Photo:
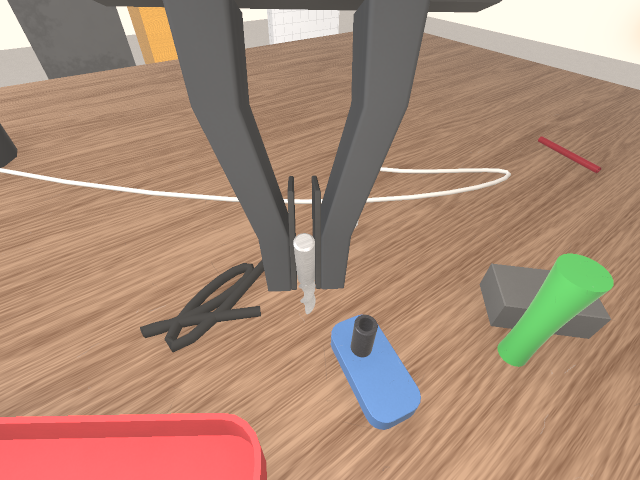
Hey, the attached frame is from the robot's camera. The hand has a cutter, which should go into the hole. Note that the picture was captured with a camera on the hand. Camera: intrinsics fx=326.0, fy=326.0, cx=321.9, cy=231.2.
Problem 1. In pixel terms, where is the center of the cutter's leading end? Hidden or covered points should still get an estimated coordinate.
(308, 307)

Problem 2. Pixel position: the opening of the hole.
(366, 324)

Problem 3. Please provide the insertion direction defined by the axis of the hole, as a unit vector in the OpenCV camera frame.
[-0.02, 0.73, 0.68]

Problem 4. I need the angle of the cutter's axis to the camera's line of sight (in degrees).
18.9 deg

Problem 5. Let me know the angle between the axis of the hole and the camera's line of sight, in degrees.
32.1 deg

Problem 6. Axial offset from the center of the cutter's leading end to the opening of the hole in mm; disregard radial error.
3.7 mm

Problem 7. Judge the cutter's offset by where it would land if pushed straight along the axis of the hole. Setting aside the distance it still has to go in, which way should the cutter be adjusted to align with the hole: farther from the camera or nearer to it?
Nearer

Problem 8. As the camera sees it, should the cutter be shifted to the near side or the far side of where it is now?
the near side

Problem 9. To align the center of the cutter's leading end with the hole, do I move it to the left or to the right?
Right

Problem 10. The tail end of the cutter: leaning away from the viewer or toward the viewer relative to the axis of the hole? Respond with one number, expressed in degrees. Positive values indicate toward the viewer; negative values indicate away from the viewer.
14.8

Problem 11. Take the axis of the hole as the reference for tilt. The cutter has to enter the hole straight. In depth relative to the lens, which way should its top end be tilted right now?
Away from the lens
